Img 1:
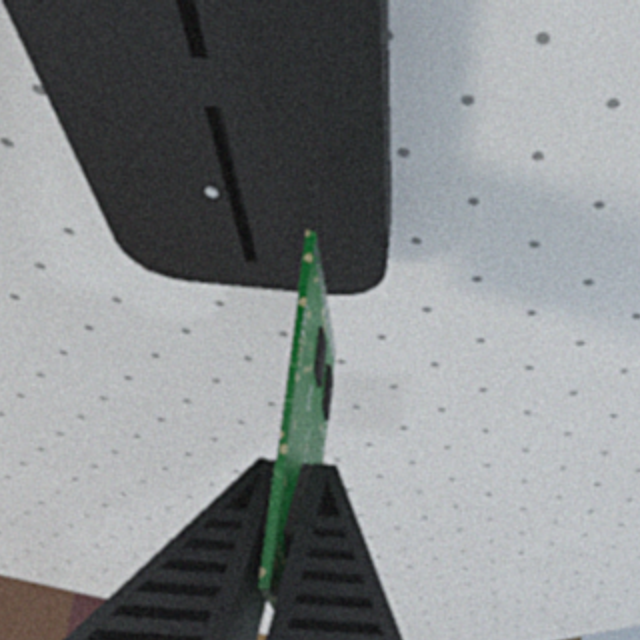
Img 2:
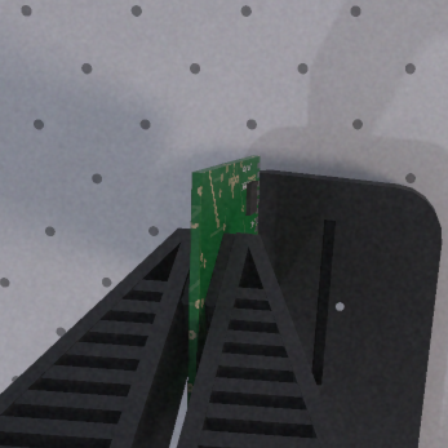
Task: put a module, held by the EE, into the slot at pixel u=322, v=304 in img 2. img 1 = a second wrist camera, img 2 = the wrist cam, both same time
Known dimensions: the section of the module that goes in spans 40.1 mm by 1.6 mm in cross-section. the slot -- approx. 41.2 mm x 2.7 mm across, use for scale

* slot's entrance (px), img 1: [234, 193]
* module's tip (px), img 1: [323, 296]
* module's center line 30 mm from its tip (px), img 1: [306, 432]
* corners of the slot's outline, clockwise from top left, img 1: [203, 105], [220, 107], [258, 263], [245, 261]
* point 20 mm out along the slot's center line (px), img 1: [221, 286]
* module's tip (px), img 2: [253, 245]
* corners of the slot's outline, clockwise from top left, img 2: [324, 219], [335, 220], [321, 385], [310, 384]
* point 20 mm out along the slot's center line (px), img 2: [315, 321]
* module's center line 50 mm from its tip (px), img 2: [213, 282]
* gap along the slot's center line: 11 mm
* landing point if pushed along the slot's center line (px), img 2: [260, 239]
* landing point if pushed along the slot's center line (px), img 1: [328, 250]
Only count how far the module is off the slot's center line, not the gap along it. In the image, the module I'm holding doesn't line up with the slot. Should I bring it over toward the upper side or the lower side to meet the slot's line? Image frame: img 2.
lower
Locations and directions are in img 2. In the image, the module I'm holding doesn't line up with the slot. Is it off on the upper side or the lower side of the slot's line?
upper
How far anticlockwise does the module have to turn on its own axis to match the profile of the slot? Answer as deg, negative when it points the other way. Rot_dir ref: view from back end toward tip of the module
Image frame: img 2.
-1
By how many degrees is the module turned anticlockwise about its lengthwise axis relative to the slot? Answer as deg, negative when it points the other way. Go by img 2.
1
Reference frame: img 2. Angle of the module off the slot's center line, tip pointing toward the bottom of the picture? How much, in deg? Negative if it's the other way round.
0
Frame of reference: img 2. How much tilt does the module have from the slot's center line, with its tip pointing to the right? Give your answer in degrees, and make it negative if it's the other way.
-1
